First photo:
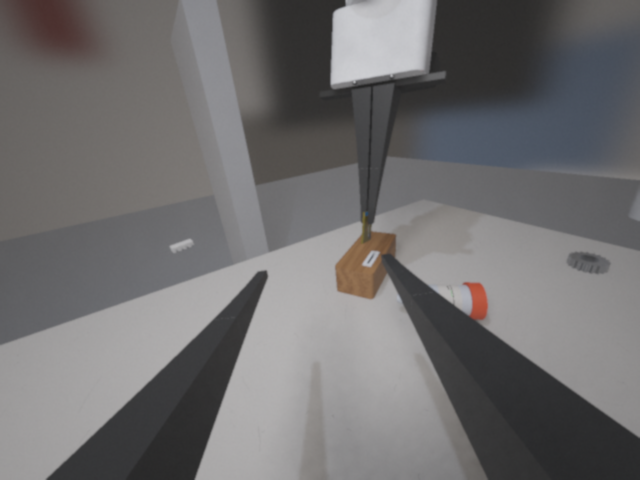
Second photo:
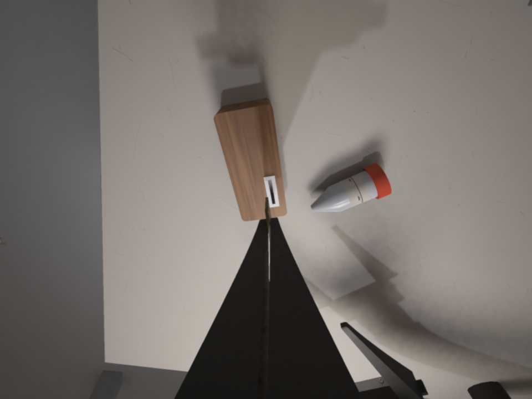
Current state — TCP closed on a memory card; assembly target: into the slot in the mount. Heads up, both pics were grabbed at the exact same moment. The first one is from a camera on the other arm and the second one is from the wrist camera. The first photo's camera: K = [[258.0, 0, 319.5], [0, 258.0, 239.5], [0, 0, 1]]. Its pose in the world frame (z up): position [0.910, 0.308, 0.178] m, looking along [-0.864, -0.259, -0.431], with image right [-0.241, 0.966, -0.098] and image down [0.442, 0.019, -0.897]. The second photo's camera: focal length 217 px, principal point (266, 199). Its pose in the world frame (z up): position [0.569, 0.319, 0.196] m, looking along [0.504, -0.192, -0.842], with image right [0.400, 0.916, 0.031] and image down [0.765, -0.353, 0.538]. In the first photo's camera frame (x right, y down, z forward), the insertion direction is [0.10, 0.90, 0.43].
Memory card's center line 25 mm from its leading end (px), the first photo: (367, 218)
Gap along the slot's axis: 21 mm
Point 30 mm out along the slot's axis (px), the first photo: (371, 232)

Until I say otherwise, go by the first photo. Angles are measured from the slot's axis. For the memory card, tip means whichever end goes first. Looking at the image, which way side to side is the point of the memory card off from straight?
Left

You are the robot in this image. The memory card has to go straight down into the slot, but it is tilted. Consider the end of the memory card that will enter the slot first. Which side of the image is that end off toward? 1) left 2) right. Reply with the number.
1
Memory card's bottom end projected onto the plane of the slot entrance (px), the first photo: (366, 259)
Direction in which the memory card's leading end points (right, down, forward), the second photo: [0.01, -0.30, 0.95]

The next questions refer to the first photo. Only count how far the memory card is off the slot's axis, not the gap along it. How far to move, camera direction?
3 mm away from the camera.

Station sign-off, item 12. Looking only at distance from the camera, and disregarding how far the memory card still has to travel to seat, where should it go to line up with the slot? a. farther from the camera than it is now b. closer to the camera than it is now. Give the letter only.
a
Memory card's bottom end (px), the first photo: (366, 241)
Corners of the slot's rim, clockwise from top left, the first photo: (373, 252), (376, 252), (369, 263), (366, 263)
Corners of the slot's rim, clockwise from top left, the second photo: (268, 180), (271, 179), (275, 203), (272, 204)

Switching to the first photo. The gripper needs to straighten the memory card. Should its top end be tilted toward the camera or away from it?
toward

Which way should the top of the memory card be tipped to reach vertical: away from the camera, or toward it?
toward
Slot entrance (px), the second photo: (271, 192)
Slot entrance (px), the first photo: (371, 257)
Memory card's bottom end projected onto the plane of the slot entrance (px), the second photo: (268, 197)
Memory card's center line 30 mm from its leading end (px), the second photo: (269, 227)
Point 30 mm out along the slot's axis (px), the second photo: (274, 212)
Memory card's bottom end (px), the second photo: (269, 211)
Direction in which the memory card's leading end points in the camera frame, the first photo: [-0.03, 0.98, 0.21]

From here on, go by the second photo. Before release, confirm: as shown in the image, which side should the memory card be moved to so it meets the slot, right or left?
Right
